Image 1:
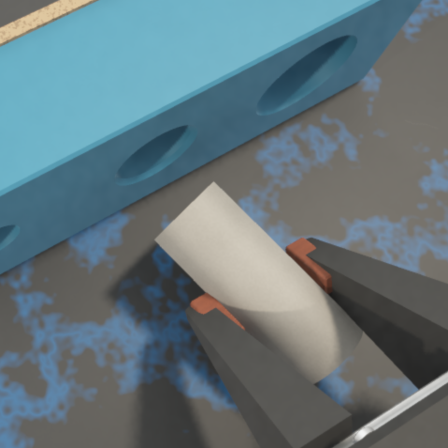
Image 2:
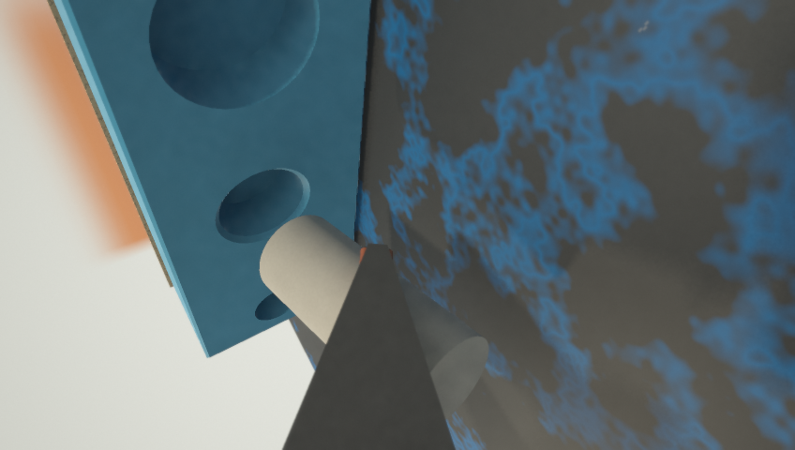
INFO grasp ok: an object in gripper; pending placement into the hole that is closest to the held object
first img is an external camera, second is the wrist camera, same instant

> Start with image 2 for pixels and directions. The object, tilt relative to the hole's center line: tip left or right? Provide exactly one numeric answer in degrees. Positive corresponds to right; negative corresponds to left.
-12
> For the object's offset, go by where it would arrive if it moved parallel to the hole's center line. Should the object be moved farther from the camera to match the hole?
No
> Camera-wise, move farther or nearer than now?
Nearer
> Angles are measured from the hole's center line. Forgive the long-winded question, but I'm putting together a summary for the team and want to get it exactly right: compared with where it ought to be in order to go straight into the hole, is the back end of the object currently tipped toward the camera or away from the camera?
Toward
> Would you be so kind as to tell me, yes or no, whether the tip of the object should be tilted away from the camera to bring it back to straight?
No
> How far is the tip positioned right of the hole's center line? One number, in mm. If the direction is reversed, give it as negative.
0.9
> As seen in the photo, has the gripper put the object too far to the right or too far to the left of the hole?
It has put it too far to the right.
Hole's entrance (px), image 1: [156, 156]
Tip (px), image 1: [183, 210]
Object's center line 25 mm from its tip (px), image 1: [245, 272]
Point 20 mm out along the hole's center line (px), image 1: [192, 211]
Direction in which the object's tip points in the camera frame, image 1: [-0.69, -0.71, 0.11]
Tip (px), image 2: [298, 254]
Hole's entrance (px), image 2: [264, 207]
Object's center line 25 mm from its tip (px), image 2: [354, 302]
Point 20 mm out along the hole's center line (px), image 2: [296, 256]
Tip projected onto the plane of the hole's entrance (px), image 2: [269, 209]
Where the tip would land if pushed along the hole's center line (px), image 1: [150, 161]
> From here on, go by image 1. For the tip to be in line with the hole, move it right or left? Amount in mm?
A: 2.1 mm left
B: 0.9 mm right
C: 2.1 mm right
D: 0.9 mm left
C
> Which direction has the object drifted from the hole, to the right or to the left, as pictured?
It has drifted to the left.
